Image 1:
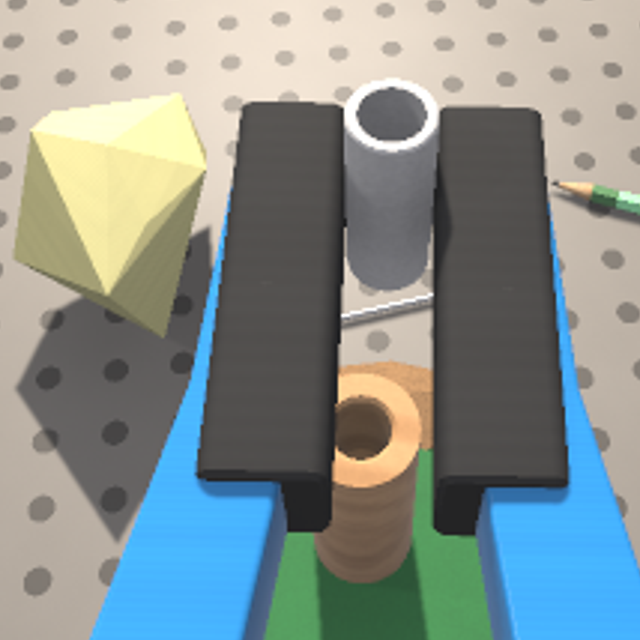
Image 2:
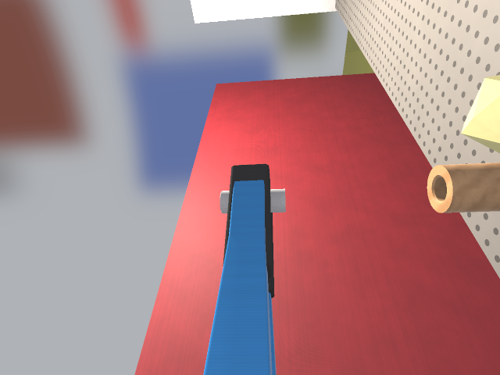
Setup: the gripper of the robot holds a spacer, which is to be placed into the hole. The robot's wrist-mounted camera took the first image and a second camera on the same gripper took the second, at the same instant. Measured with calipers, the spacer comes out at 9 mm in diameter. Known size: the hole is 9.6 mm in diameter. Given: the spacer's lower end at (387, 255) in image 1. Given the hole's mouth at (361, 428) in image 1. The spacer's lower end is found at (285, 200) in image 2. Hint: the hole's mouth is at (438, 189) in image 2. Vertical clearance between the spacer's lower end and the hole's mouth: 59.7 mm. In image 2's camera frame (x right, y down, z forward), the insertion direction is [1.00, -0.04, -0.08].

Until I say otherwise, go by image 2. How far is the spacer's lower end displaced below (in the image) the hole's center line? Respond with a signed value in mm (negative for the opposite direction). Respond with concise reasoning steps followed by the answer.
Leading end at (285, 200), hole at (438, 189)
Gap along the axis ≈ 59.7 mm
Pushed straight in, it lands at (447, 194)
Its miss has a component of 6.0 px down in the image
Scale that way ≈ 2.64 px/mm
Offset = 6.0 / 2.64 = 2.3 mm
Final answer: 2.3
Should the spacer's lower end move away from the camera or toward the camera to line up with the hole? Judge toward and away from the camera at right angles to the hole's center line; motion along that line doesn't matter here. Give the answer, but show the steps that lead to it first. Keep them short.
Image 2: leading end at (285, 200), hole at (438, 189)
Image 1: leading end at (387, 255), hole at (361, 428)
Let g be the gap along the axis, d the offset away from image 2's camera, and s the offset downward in image 2
s ≈ 2.3 mm
In image 2 it looks 50.5 mm out along the axis: 0.89 g + 0.45 d = 50.5
In image 1 it looks 3.2 mm across the axis (right is positive): -0.79 d - 0.62 s = 3.2
Solving: g = 59.7 mm, d = -5.9 mm
Final answer: away
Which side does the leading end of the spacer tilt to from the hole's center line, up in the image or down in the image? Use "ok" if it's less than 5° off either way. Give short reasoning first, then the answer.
Leading end at (285, 200)
20 mm back along its center line: (233, 201)
If it were straight, that would be at (233, 202)
The difference has a component of 0.3 px up in the image
At about 2.56 px/mm, that's 0.3 / 2.56 = 0.1 mm
Its back end leans asin(0.1 / 20) = 0° that way
Final answer: ok
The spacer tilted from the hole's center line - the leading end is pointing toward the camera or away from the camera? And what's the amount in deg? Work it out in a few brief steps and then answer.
If it were straight, the spacer would be seen about 89° from end-on
It's seen about 89° from end-on
Its back end leans 89 - 89 = 0°
Final answer: 0°
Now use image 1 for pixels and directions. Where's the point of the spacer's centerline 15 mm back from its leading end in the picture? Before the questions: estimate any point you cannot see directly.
(390, 175)
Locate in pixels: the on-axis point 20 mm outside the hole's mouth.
(360, 371)
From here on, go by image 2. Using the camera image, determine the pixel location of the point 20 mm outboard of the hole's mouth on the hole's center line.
(385, 191)
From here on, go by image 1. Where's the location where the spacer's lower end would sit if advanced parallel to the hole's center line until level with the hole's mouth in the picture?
(383, 461)
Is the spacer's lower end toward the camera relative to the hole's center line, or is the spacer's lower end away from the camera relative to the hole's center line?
toward
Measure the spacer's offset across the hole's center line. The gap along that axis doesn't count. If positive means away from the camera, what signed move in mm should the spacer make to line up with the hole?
+5.3 mm
